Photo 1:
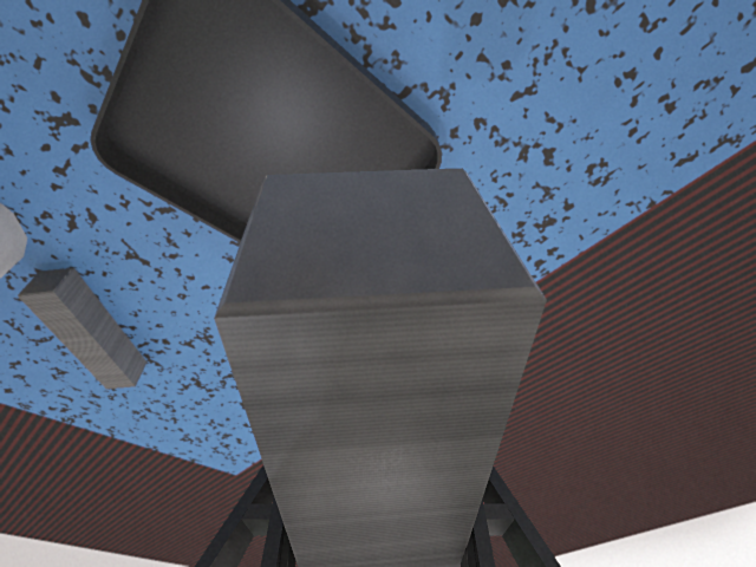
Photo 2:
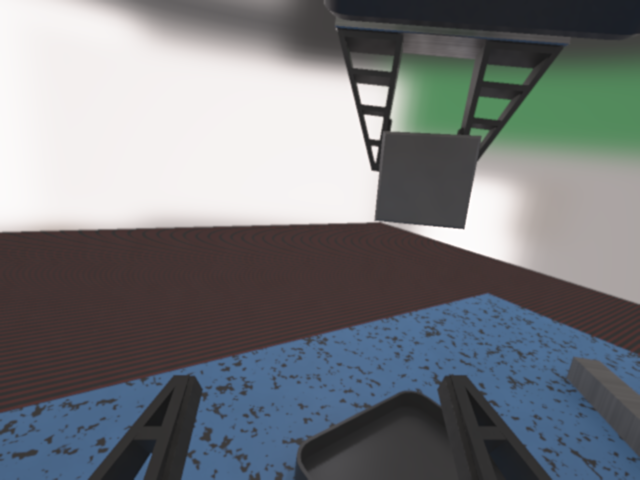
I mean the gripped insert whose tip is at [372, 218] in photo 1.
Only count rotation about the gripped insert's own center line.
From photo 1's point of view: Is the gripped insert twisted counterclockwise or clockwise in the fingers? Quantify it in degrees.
Counterclockwise, 4°

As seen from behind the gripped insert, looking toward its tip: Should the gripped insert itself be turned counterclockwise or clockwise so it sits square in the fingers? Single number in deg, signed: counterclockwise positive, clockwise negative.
+4

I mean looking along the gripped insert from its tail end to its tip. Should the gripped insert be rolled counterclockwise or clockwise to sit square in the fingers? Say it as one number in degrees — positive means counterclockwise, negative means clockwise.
+4

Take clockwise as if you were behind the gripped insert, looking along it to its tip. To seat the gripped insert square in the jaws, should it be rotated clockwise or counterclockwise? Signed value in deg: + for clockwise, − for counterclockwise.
-4
